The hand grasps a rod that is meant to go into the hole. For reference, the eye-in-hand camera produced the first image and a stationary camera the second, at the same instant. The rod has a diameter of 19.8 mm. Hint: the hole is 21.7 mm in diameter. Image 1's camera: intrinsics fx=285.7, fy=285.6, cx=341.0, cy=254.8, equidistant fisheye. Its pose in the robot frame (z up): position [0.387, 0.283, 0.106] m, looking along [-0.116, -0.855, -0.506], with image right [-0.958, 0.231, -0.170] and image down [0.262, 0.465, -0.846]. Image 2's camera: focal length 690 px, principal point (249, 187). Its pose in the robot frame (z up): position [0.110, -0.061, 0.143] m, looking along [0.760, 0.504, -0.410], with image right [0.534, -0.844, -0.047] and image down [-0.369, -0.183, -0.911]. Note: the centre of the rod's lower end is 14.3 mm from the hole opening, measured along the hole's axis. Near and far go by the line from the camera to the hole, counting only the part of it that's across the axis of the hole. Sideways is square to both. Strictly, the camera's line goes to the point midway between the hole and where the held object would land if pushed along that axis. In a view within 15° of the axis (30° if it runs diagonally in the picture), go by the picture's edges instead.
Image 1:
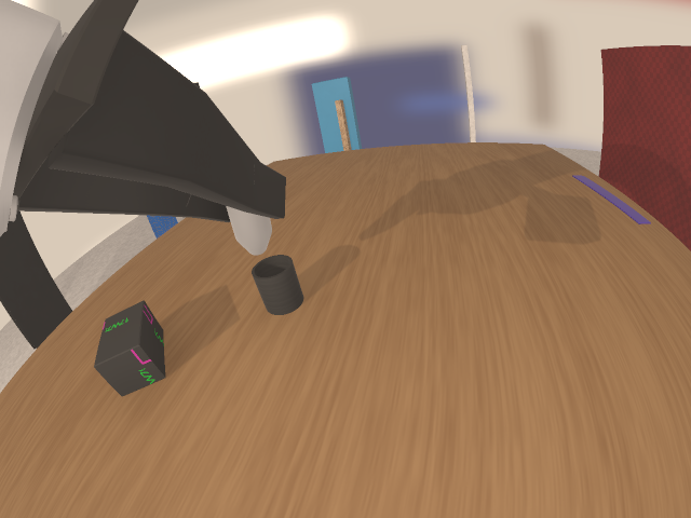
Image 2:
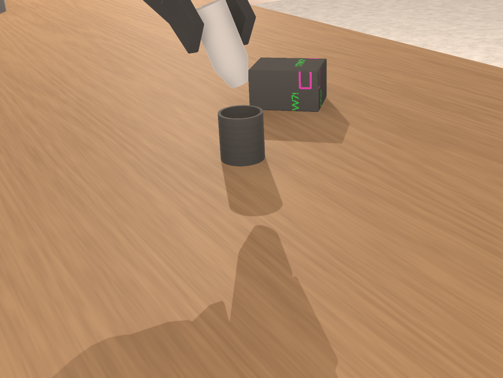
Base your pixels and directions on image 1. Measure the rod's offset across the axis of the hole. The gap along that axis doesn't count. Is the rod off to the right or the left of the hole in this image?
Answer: The left
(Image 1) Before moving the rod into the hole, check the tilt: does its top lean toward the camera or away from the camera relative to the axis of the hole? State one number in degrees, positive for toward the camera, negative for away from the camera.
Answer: +19.5
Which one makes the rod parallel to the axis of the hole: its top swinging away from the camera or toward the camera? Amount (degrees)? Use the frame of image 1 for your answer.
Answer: 19.5° away
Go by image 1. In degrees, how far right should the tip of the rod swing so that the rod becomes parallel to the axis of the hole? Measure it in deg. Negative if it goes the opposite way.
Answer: +3.8
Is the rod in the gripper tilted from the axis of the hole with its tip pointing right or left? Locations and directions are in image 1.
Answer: left
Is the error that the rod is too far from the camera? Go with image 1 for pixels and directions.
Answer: No
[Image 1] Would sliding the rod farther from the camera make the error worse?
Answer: No
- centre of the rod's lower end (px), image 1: (257, 248)
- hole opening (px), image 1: (271, 266)
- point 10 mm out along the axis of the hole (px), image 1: (266, 251)
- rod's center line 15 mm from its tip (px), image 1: (252, 227)
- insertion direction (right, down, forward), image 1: [0.17, 0.85, 0.51]
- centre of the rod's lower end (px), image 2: (239, 84)
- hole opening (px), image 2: (240, 112)
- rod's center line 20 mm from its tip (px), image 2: (225, 49)
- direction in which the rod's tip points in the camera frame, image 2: [0.38, 0.87, 0.32]
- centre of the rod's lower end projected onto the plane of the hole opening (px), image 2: (241, 109)
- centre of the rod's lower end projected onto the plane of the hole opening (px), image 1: (265, 269)
